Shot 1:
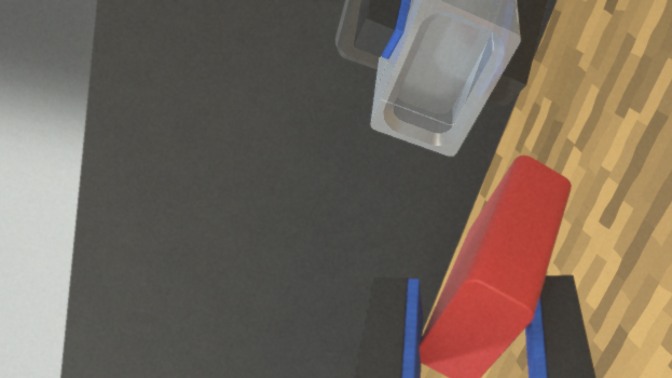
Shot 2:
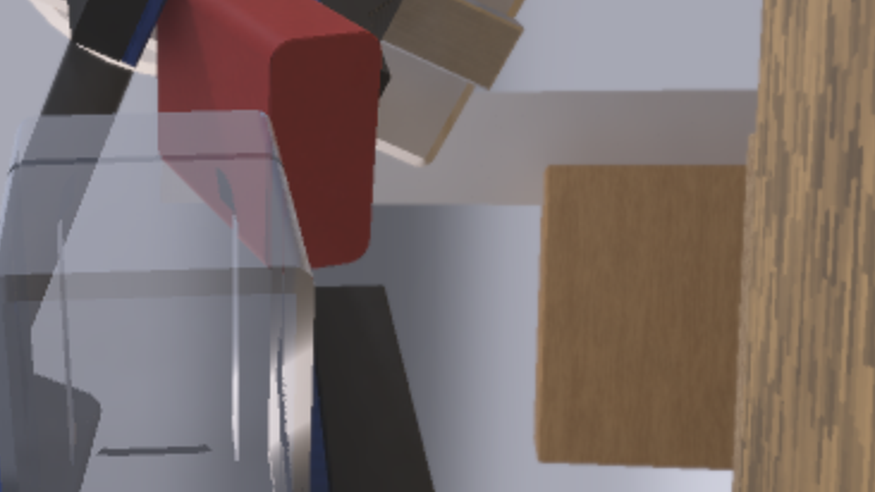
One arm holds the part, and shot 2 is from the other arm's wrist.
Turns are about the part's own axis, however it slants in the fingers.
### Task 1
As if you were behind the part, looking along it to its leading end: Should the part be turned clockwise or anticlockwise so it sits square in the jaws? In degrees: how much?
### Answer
Anticlockwise, 26°
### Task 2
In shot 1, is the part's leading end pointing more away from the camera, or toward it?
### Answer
Away
